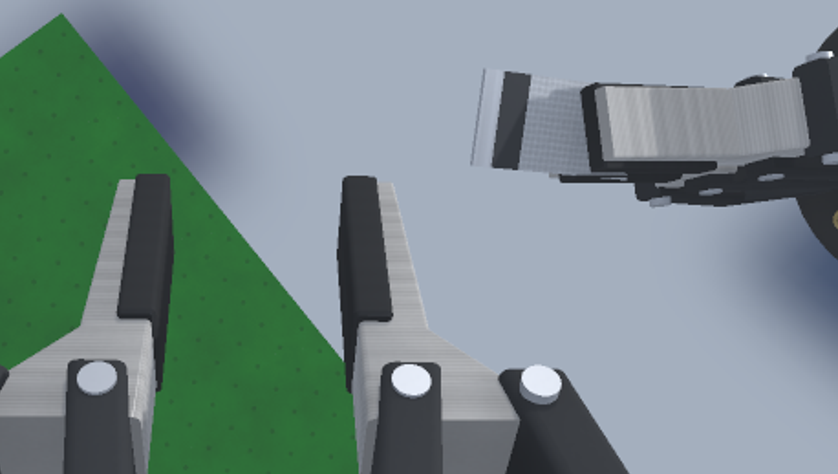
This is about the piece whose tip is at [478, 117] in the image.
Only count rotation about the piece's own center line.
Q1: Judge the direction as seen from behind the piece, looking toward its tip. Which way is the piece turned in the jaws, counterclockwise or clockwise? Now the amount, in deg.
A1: 19° counterclockwise
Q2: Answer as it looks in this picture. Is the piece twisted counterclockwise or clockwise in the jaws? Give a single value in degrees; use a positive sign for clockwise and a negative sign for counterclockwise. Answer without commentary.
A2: 19
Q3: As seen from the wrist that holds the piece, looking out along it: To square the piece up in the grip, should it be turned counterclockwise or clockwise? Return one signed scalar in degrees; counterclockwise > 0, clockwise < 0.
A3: -19
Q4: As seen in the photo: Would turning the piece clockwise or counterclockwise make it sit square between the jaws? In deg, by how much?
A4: 19° counterclockwise
